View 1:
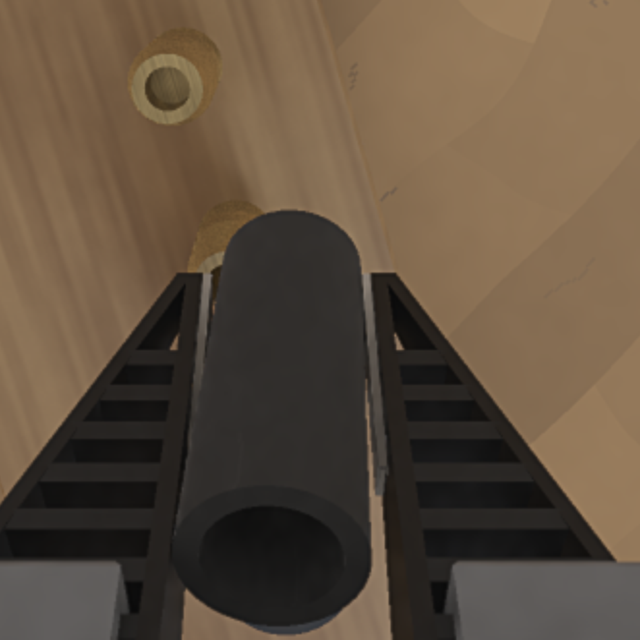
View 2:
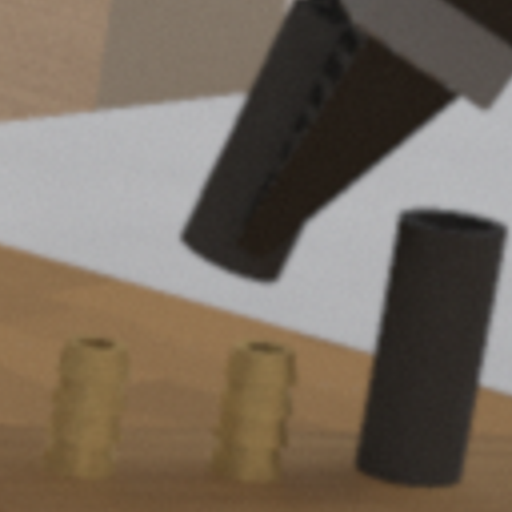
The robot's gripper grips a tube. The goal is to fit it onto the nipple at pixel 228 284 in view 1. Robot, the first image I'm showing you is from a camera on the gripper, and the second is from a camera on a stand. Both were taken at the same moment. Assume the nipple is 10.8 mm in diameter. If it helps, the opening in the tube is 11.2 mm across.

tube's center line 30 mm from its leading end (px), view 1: (276, 488)

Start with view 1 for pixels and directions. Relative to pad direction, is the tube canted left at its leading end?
no
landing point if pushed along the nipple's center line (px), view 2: (216, 329)
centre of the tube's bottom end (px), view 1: (291, 266)
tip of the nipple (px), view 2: (265, 347)
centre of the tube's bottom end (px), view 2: (228, 259)

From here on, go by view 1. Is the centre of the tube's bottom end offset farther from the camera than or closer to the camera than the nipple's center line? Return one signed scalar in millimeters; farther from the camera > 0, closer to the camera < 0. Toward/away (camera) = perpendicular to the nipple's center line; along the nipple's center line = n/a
-6.6

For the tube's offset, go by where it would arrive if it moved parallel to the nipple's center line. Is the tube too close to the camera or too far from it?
Too close
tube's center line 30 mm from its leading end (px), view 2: (323, 64)
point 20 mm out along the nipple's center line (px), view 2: (288, 207)

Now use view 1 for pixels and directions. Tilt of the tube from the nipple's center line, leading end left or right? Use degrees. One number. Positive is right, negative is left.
1.4

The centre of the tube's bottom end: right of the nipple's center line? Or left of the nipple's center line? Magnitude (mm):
right, 7.2 mm

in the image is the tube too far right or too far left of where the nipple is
too far right
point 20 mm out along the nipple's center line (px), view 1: (216, 357)
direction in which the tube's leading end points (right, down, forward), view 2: [-0.36, 0.83, 0.43]

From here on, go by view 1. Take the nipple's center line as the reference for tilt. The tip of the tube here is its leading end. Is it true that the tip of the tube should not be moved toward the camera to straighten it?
Yes

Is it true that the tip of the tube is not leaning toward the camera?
No
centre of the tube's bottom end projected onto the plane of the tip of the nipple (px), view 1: (291, 237)

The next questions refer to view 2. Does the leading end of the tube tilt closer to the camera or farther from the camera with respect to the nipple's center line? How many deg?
farther, 0.3°
